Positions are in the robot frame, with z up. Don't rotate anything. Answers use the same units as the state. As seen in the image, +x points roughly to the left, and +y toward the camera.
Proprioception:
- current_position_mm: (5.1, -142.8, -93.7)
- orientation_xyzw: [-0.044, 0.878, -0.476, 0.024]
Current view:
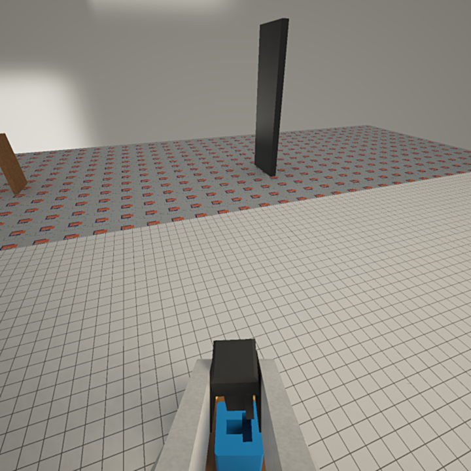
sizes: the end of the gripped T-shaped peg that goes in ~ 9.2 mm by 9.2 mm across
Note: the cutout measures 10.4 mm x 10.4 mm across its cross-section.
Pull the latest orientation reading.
[-0.044, 0.878, -0.476, 0.024]

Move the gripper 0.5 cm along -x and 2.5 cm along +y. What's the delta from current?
(-5.0, 25.0, 0.0)
